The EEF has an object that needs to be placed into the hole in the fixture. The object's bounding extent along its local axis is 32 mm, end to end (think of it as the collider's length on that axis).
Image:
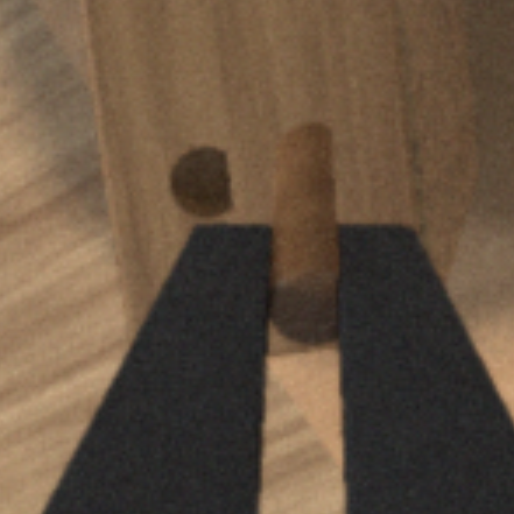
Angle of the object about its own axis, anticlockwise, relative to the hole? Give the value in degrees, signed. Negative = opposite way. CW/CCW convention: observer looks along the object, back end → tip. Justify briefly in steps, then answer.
Across its tip, its midline runs from (284, 153) to (339, 153)
Matched to the hole, that would run from (284, 156) to (339, 150)
So it's rolled about 7° clockwise
So: -7

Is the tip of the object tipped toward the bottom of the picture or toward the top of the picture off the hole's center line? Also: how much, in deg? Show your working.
Tip at (311, 153)
30 mm back along its center line: (313, 296)
If it were straight, that would be at (326, 222)
The difference has a component of 75.7 px toward the bottom of the picture
At about 11.54 px/mm, that's 75.7 / 11.54 = 6.6 mm
Its back end leans asin(6.6 / 30) = 13° that way, so its tip points toward the top of the picture
So: 13° up

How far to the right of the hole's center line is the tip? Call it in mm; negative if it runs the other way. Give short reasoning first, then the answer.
Tip at (311, 153), hole at (207, 183)
Gap along the axis ≈ 10.1 mm
Pushed straight in, it lands at (308, 137)
Its miss has a component of 101.0 px to the right
Scale that way ≈ 8.67 px/mm
Offset = 101.0 / 8.67 = 11.6 mm
So: 11.6

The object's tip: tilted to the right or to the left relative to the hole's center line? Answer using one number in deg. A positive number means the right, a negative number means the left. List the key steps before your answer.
Tip at (311, 153)
30 mm back along its center line: (313, 296)
If it were straight, that would be at (326, 222)
The difference has a component of 12.7 px to the left
At about 12.05 px/mm, that's 12.7 / 12.05 = 1.1 mm
Its back end leans asin(1.1 / 30) = 2° that way, so its tip points to the right
So: 2

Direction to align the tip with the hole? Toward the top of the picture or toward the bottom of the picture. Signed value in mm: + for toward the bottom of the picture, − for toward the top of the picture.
5.4

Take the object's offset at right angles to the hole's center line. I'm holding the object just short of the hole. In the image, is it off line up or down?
up

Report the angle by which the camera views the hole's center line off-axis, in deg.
13

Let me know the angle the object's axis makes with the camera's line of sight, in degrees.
24

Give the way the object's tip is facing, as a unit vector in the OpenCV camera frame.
[0.00, -0.33, 0.94]

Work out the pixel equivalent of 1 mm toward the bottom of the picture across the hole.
8.4

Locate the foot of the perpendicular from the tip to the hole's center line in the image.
(203, 203)
